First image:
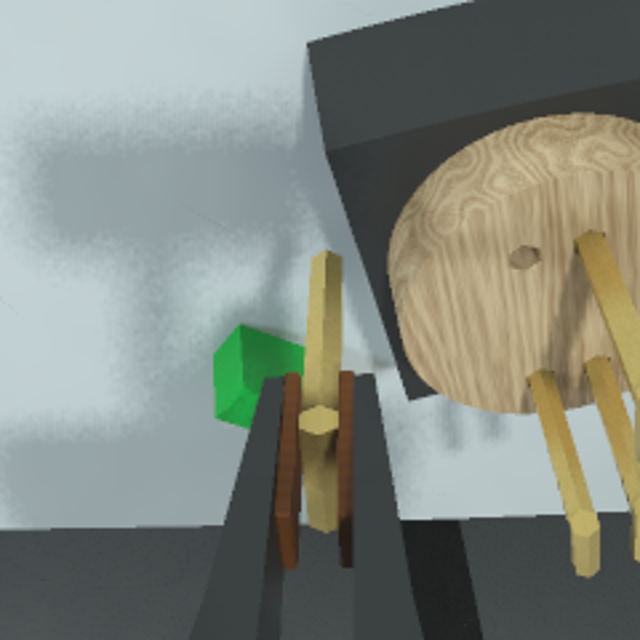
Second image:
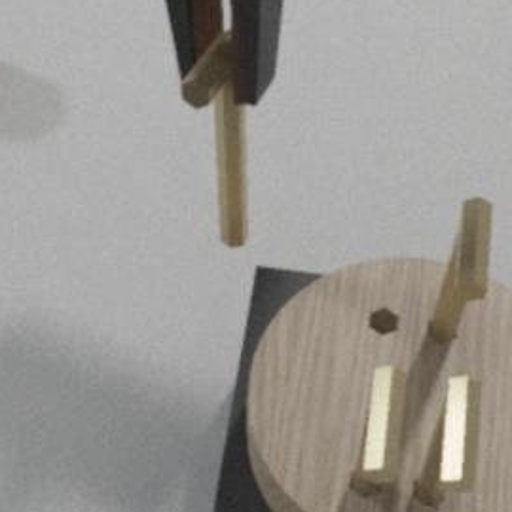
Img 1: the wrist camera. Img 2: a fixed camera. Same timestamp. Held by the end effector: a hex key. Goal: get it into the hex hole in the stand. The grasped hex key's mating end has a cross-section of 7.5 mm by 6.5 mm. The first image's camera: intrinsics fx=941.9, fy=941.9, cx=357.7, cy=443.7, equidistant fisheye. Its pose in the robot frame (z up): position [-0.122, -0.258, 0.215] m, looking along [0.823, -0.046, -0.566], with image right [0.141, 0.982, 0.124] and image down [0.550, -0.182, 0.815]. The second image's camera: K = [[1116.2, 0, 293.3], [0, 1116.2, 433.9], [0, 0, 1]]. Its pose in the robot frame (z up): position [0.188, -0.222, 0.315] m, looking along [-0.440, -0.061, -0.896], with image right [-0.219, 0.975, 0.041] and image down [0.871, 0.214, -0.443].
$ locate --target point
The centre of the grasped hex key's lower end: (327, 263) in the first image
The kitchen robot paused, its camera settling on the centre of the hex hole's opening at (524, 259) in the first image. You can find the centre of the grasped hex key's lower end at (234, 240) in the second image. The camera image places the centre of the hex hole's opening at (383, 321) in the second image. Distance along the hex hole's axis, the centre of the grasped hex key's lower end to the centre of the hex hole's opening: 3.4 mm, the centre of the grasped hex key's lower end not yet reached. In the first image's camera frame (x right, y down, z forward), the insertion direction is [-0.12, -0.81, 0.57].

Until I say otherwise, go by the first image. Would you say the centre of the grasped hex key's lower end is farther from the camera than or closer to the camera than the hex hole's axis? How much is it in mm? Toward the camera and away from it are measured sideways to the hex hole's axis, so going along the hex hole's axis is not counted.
17 mm closer
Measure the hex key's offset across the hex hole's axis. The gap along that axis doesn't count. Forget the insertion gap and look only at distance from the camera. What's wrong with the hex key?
Too close to the camera.
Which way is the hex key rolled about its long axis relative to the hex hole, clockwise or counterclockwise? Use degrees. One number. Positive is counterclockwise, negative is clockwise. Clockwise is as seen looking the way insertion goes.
-12
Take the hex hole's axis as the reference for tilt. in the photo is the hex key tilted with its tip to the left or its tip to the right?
right
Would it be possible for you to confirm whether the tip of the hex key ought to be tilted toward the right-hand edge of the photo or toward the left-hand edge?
It ought to be tilted toward the left-hand edge.
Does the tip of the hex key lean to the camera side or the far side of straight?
It leans to the far side, by 14°.
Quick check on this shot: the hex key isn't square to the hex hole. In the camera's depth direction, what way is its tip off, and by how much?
Away from the camera, 14°
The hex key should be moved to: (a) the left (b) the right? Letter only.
b
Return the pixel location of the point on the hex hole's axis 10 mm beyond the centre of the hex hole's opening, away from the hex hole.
(535, 290)
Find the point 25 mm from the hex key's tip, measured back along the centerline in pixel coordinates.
(324, 332)
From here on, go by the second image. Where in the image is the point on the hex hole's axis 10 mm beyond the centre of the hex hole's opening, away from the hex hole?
(388, 300)
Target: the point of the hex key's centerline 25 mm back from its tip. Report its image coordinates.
(231, 160)
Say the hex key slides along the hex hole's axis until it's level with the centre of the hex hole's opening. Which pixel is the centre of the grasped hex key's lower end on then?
(234, 248)
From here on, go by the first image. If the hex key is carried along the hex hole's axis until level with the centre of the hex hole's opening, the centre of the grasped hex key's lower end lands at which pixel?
(325, 252)
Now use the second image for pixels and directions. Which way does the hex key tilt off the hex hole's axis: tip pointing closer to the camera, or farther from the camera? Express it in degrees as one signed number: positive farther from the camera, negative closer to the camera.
-15
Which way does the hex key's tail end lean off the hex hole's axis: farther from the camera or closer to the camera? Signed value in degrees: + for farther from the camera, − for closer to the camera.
+15
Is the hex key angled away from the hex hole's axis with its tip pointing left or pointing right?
right
